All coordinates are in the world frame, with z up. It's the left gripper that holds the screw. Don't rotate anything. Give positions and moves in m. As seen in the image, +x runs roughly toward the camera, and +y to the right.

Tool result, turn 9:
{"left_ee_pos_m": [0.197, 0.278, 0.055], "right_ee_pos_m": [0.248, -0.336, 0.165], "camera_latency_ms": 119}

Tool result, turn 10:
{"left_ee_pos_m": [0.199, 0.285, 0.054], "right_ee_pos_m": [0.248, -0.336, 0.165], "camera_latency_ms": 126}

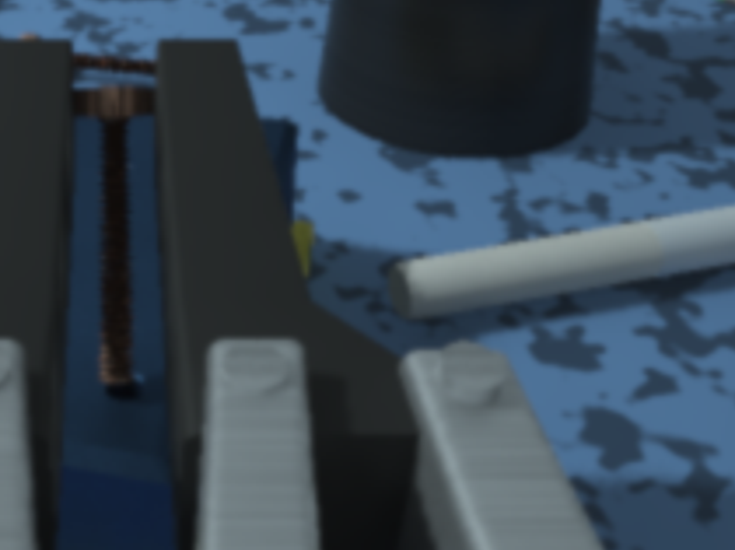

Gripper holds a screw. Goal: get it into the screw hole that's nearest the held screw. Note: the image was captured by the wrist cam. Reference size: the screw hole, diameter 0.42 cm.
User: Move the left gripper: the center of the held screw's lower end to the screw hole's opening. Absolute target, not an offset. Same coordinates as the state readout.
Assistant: [0.198, 0.286, 0.052]

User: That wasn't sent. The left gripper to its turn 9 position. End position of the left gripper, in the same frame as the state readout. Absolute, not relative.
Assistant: [0.197, 0.278, 0.055]

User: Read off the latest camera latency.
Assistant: 126 ms
